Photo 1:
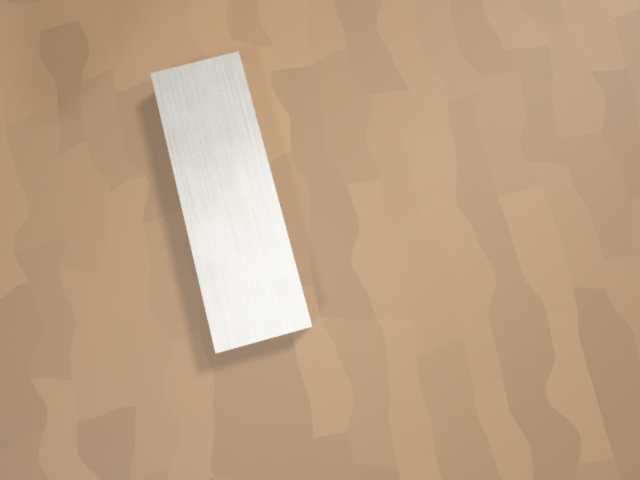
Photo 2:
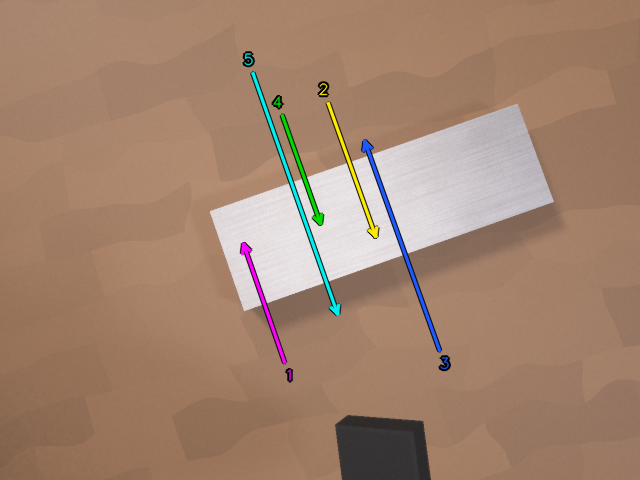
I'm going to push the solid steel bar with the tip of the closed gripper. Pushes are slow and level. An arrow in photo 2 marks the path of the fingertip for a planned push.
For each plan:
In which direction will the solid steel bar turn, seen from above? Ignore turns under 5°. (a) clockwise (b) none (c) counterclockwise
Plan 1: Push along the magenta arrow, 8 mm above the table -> a
